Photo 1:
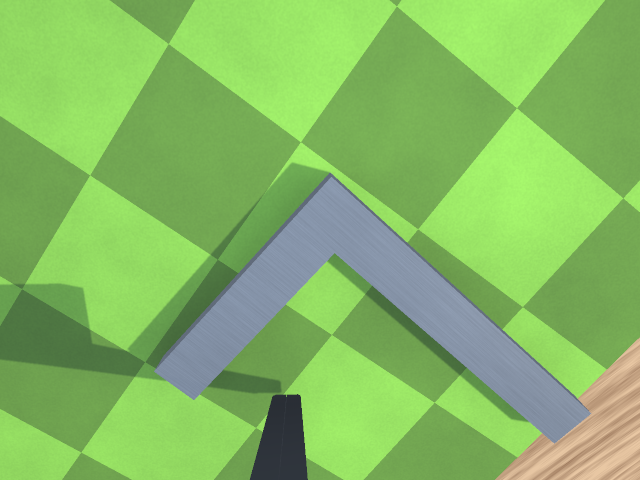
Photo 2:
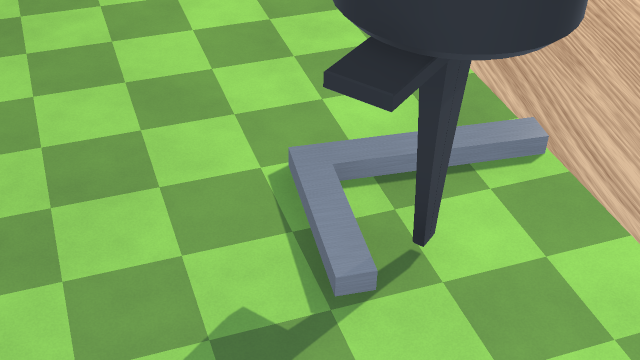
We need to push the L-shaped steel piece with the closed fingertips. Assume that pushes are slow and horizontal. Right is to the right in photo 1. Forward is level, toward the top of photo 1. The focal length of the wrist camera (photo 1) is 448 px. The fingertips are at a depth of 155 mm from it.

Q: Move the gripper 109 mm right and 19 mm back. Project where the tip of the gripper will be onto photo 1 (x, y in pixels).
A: (591, 442)

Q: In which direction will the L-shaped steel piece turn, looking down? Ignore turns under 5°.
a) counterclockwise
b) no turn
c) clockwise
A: b
